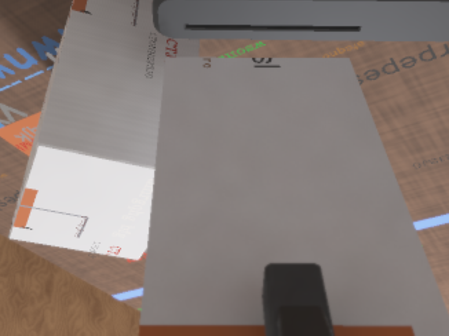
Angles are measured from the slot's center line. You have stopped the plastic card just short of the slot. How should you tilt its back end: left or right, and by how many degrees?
Left, 3°

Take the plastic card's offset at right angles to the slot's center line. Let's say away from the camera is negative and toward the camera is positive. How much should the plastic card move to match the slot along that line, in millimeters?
-2 mm

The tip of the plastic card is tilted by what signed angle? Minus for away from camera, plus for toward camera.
-14°

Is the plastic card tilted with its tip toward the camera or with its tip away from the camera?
It's tilted 14° with its tip away from the camera.

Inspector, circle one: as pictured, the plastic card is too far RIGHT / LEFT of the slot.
Left
